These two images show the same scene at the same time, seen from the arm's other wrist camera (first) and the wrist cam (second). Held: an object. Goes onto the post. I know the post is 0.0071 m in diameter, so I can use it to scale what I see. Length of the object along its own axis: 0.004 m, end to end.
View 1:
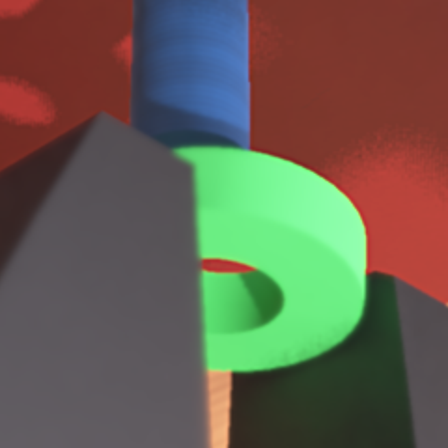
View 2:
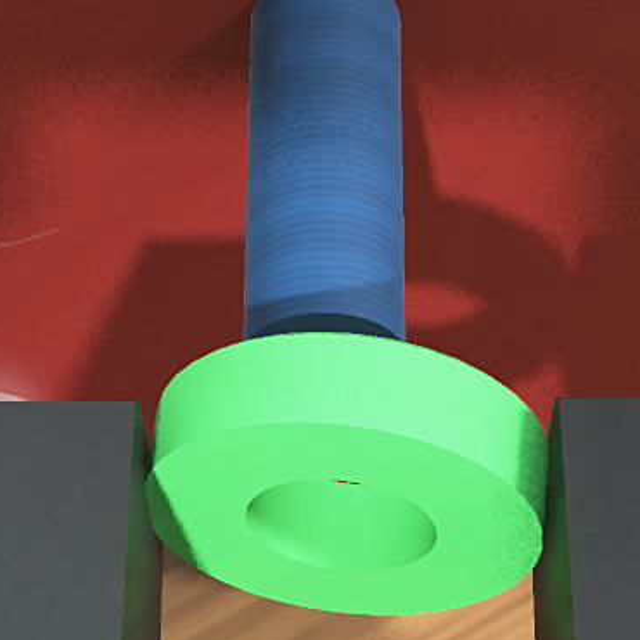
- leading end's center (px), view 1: (219, 235)
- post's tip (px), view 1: (189, 164)
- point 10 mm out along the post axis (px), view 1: (188, 316)
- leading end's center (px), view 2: (352, 438)
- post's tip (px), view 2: (324, 358)
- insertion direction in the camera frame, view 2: [0.01, -0.91, 0.41]
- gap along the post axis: 4.8 mm
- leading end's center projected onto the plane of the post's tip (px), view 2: (352, 342)
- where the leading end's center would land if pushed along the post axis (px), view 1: (219, 164)
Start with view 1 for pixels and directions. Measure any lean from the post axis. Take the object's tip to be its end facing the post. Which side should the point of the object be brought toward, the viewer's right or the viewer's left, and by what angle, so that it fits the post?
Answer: The viewer's left, 4°
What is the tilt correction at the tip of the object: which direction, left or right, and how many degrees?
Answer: Left, 4°
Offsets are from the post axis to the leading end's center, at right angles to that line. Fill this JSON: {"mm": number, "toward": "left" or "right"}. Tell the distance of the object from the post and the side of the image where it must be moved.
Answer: {"mm": 1.8, "toward": "left"}
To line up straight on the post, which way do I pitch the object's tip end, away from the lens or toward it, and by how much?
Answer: Toward the lens, 5°
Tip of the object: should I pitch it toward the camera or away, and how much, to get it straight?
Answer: Toward, 5°
